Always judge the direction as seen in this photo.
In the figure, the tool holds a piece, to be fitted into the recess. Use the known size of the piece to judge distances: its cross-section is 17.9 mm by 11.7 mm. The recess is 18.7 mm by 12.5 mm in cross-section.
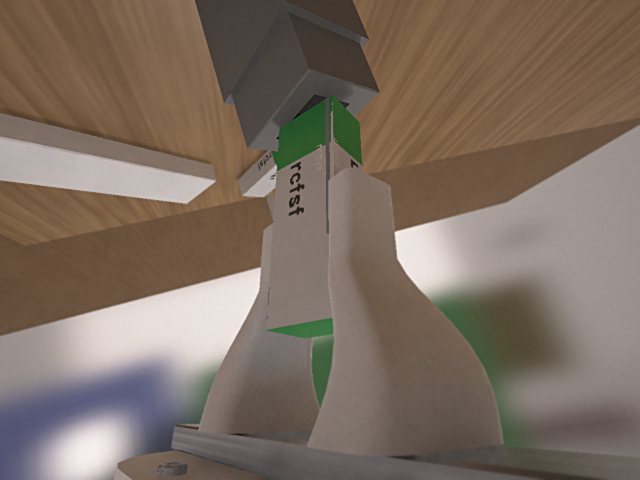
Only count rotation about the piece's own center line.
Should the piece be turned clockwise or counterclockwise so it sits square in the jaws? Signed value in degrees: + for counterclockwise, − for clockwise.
14.1

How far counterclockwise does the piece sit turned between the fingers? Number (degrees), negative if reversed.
-14.1
